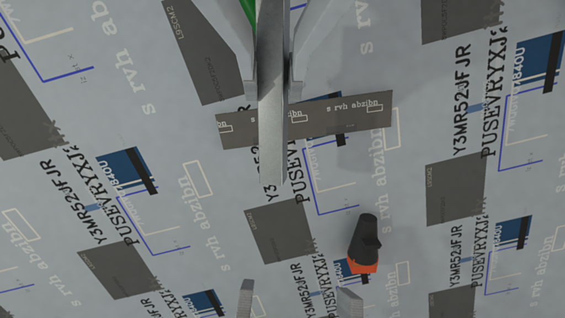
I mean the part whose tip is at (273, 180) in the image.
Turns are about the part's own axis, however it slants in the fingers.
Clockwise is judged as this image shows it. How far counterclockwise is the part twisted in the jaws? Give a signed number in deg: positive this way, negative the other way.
-15.7

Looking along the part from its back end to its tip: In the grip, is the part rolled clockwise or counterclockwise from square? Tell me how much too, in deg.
Clockwise, 15.7°

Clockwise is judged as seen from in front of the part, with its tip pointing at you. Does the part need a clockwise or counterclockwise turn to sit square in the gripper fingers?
Clockwise
